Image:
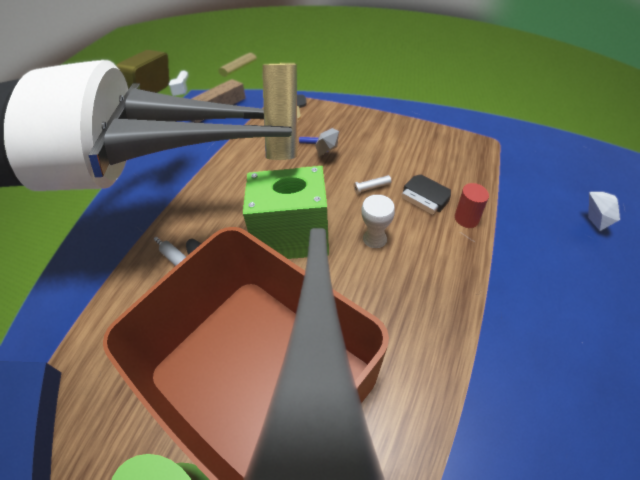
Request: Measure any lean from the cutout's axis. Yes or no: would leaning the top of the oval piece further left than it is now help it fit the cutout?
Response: yes

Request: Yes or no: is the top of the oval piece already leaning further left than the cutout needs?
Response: no

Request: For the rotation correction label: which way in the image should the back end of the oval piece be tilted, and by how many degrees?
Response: Left, 6°

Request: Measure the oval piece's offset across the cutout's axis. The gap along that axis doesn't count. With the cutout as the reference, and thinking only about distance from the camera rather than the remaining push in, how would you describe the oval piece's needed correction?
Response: Closer to the camera

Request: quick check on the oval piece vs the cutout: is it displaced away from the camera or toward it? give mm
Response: away from the camera, 12.8 mm

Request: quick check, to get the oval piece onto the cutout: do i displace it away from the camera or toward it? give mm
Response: toward the camera, 12.8 mm

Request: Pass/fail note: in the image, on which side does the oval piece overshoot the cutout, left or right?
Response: Left

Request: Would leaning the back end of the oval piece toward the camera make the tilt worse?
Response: No

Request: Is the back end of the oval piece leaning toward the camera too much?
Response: No
